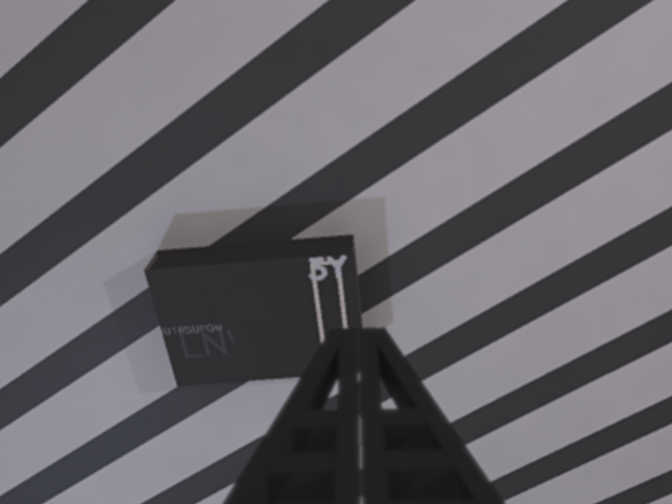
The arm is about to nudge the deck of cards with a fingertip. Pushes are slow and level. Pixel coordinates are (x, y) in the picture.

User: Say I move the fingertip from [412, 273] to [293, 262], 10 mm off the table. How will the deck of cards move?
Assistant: It slides, and turns counterclockwise by about 20° (seen from above).
